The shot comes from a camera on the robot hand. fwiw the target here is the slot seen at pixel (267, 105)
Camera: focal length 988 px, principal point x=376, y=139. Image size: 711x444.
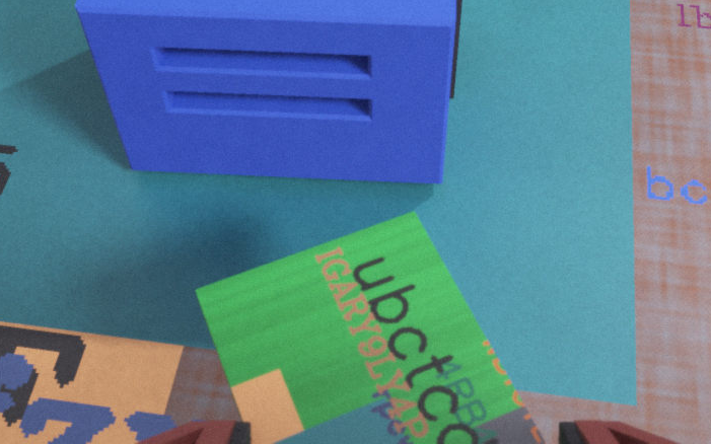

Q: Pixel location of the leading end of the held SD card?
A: x=308, y=253
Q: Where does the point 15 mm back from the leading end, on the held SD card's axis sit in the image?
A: x=364, y=375
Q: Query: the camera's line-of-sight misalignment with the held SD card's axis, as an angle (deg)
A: 57.7
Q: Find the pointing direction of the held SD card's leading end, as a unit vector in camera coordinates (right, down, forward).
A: [-0.40, -0.70, 0.59]
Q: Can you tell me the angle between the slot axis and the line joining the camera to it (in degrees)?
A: 51.2
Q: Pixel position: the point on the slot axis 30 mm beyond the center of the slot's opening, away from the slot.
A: x=232, y=322
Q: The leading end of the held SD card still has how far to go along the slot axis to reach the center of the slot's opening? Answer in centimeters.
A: 2.54 cm
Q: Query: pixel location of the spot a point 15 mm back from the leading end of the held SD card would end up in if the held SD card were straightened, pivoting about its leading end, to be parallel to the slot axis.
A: x=292, y=390
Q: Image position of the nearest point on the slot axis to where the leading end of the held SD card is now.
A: x=238, y=284
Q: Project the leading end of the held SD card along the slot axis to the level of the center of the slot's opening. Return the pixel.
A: x=329, y=70
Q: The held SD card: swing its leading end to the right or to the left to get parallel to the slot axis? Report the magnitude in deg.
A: 26.0 degrees right
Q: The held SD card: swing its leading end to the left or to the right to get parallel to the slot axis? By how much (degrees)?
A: 26.0 degrees right
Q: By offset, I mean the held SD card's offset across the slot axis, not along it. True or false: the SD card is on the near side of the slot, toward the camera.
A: True
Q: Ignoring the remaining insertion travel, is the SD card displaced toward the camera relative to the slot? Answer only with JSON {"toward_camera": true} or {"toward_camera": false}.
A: {"toward_camera": true}
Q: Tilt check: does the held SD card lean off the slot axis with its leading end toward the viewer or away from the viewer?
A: Away
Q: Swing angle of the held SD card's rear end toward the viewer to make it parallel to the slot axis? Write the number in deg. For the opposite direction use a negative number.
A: -6.9
